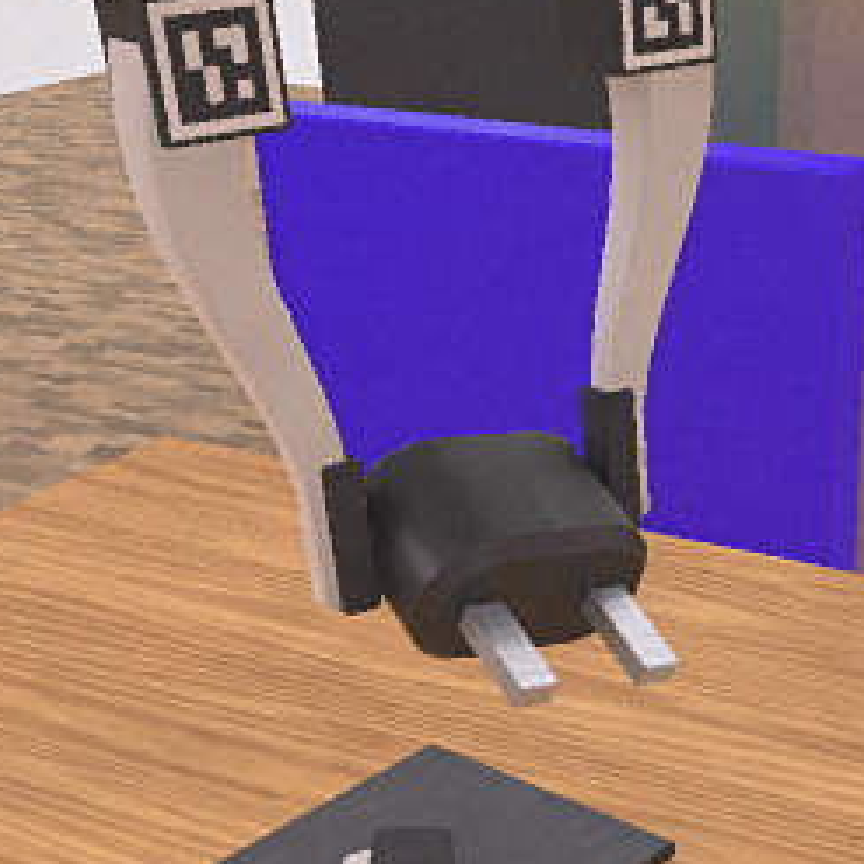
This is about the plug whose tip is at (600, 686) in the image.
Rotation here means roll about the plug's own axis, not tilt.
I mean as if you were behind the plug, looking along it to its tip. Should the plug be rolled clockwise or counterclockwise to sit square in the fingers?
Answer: clockwise
